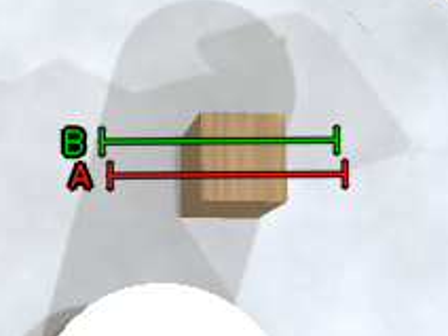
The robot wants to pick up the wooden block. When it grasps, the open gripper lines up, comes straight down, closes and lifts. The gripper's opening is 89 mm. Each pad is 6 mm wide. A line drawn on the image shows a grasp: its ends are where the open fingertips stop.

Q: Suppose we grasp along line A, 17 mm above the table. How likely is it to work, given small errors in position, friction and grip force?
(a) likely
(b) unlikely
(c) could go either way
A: a
